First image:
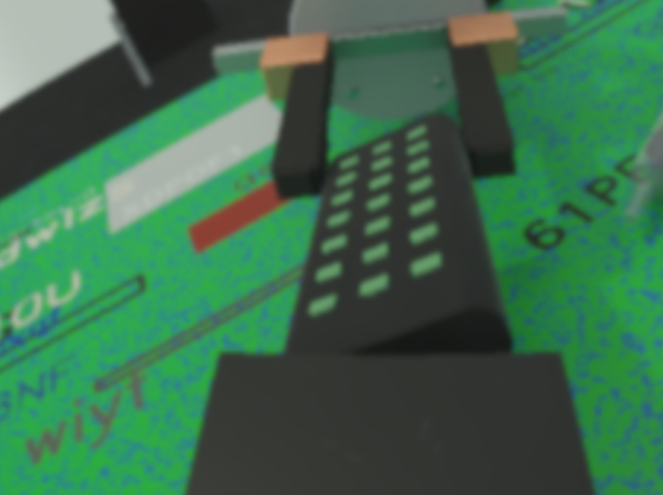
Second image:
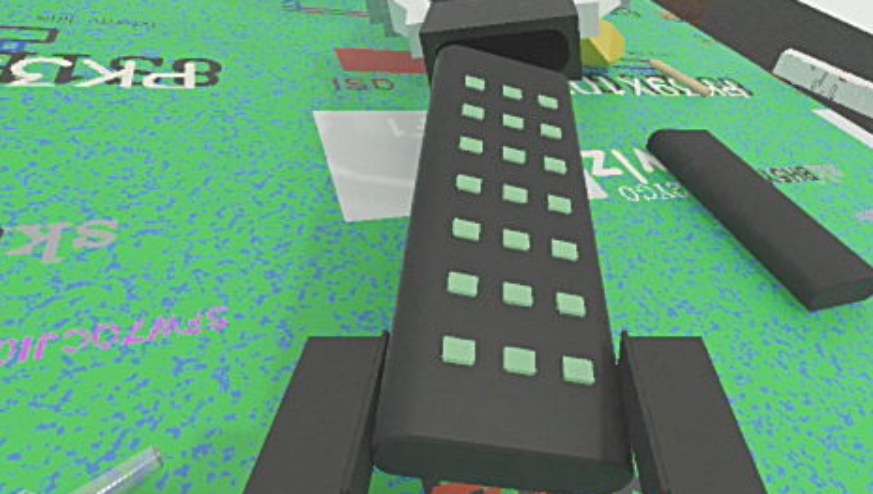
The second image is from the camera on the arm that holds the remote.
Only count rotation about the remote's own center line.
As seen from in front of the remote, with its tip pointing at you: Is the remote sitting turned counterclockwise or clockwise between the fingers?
counterclockwise
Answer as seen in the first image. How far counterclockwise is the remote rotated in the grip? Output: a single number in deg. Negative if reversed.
18
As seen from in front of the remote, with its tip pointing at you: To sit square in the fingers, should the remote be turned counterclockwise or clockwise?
clockwise
